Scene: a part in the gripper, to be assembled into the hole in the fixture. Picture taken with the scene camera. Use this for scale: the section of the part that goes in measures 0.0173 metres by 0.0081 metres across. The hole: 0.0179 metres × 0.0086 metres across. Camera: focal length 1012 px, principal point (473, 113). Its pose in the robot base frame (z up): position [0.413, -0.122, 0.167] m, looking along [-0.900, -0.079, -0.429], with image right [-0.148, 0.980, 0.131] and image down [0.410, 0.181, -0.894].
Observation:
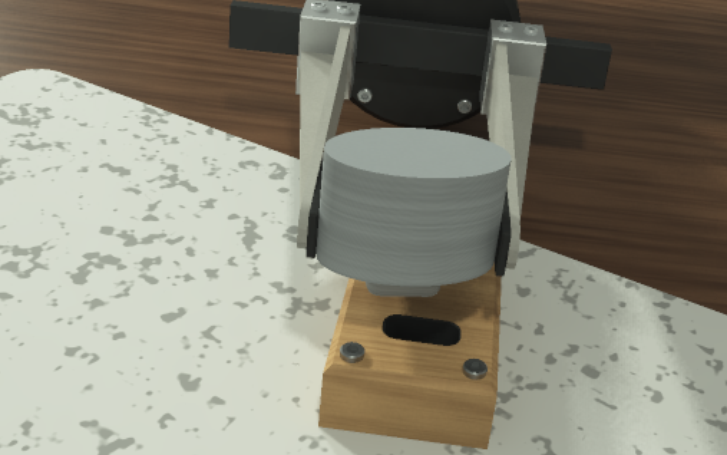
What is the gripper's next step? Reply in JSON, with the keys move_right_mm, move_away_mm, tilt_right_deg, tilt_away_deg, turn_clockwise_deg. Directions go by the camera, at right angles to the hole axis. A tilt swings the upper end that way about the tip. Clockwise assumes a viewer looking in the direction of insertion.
{"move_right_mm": 5.8, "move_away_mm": -2.2, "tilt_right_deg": 0, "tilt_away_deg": 0, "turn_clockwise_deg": 11}
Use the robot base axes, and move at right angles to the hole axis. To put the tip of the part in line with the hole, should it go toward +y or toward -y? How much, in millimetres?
+y, 6.0 mm
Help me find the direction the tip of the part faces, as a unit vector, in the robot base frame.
[0.00, 0.00, -1.00]
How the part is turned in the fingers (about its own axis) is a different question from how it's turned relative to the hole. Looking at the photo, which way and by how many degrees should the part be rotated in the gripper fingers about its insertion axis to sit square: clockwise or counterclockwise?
clockwise, 8°
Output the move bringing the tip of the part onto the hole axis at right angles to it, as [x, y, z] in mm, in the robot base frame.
[1.4, 6.0, 0.0]
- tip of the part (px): (402, 286)
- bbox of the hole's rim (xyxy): [383, 315, 459, 344]
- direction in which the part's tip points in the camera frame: [-0.13, 0.89, 0.43]
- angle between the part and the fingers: 90°
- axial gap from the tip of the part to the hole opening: 10.1 mm
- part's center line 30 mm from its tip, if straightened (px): (416, 174)
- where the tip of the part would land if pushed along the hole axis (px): (398, 321)
